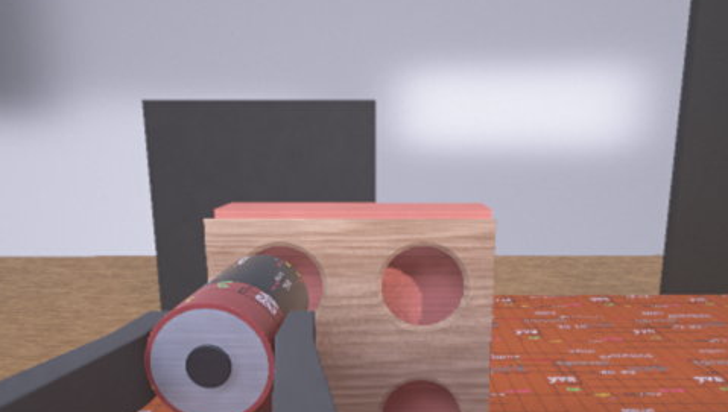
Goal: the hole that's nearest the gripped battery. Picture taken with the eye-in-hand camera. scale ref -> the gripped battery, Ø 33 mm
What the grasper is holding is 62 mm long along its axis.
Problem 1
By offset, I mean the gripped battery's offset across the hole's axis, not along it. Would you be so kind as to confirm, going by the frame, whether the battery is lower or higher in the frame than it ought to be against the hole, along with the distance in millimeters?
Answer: Higher, 3.9 mm

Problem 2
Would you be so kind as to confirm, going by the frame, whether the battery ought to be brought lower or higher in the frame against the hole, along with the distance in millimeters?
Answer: Lower, 3.9 mm

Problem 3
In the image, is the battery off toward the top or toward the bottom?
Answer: Top
